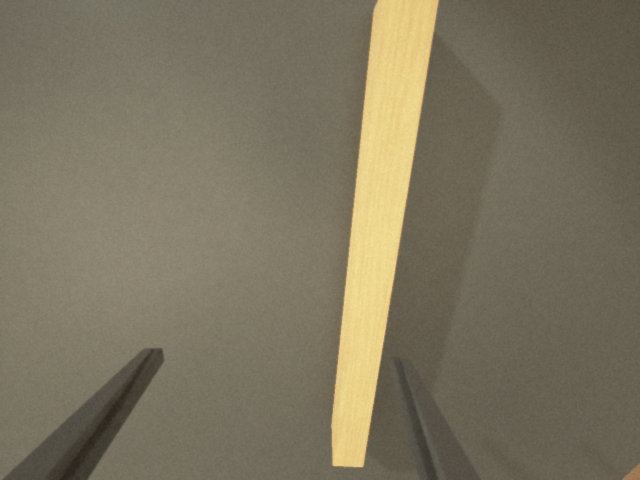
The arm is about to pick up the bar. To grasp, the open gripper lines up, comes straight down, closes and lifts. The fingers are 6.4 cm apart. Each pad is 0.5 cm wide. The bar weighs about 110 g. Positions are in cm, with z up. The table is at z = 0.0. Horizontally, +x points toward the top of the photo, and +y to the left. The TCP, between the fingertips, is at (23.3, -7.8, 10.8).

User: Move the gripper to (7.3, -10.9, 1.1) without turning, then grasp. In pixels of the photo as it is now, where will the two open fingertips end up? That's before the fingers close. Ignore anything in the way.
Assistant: (303, 437) and (390, 440)

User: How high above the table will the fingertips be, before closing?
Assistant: 1.1 cm

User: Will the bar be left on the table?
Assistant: No
